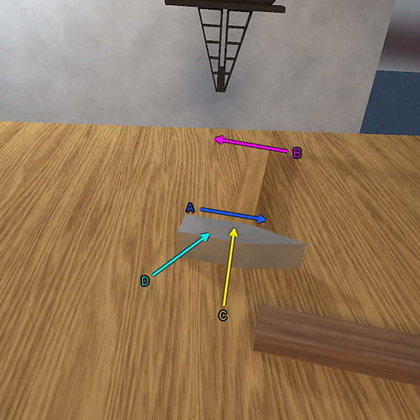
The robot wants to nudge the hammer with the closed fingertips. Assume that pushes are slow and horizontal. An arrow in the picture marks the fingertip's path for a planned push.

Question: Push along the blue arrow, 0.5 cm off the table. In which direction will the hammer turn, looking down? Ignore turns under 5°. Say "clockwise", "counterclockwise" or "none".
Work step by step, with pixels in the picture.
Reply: The push goes from (201, 209) to (264, 219).
In the picture, it goes mostly right.
The center of mass is at (232, 233). Projected to the push's height, it's at (232, 239).
The push's line passes above the center of mass.
Pushing right, above the center of mass, turns it clockwise.
Answer: clockwise
